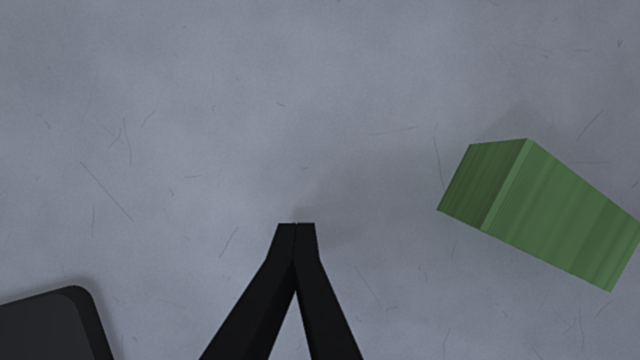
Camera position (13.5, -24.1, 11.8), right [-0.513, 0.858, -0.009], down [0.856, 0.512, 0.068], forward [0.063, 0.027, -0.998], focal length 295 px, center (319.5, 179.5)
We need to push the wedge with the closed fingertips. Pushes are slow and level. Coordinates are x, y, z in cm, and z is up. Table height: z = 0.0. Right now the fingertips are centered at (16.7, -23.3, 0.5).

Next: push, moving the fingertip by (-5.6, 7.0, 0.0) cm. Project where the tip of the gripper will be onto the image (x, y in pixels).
(528, 209)

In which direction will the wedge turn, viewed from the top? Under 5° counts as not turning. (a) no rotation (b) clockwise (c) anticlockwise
b
